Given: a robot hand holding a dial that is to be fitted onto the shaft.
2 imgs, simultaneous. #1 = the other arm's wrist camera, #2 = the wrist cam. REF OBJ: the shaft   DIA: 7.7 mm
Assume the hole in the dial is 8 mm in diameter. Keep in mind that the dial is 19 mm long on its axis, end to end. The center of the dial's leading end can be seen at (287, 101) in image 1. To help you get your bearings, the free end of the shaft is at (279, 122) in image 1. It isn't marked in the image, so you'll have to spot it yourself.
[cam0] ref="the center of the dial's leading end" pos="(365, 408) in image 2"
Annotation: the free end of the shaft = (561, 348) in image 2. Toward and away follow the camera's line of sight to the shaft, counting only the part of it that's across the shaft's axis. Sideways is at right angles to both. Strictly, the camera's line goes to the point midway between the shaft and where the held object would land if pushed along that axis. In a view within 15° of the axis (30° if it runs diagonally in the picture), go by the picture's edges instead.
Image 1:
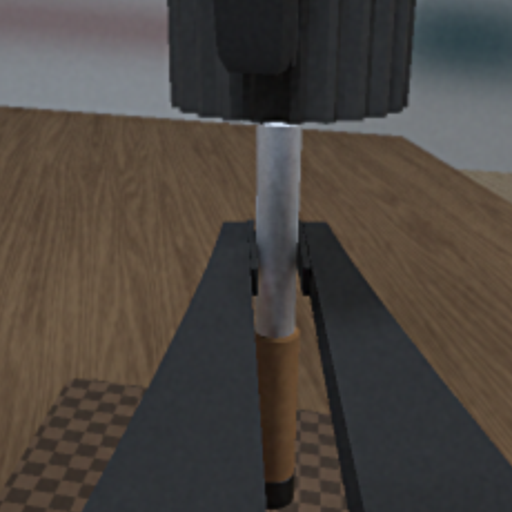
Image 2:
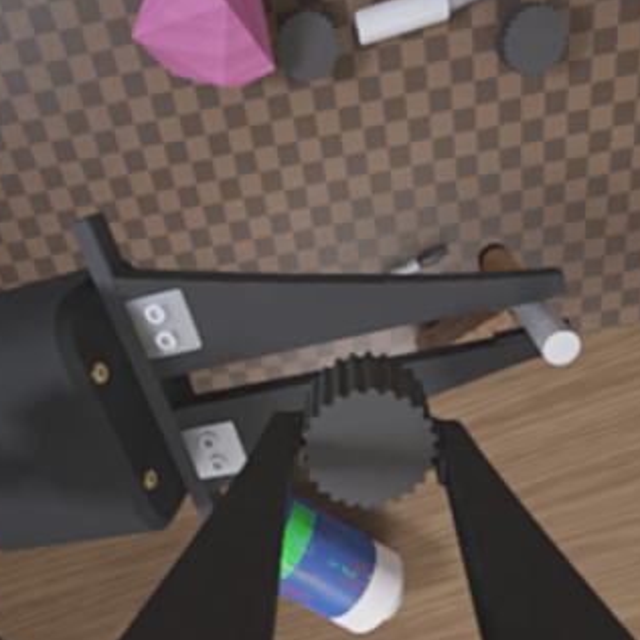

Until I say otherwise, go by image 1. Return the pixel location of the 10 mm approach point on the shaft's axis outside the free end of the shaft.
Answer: (281, 63)

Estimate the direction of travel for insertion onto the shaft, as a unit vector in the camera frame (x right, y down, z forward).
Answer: [0.00, 0.94, 0.35]

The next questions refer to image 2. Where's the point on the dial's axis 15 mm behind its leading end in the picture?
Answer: (368, 440)

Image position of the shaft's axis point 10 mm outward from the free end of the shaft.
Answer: (574, 365)

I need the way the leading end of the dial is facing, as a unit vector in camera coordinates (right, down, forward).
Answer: [0.03, -0.49, 0.87]

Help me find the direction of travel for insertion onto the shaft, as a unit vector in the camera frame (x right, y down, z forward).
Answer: [0.03, -0.49, 0.87]

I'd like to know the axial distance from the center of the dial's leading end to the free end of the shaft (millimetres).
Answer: 11.2 mm

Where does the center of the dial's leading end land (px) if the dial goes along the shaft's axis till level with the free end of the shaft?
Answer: (363, 387)

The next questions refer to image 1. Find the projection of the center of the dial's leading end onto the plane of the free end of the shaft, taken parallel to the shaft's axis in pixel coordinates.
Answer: (284, 196)

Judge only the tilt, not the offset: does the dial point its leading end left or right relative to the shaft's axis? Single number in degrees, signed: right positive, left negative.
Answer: 0

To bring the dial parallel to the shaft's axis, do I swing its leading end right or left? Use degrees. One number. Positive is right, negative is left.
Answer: 0

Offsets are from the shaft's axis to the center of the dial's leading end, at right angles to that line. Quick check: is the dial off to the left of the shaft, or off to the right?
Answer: It's off to the right.

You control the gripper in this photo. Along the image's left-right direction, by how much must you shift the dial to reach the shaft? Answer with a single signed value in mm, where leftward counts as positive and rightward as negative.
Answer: +1.0 mm

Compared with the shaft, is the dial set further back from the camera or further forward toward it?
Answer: Further forward

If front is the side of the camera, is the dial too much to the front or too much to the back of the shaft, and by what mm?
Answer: Too much to the front, 45.1 mm.
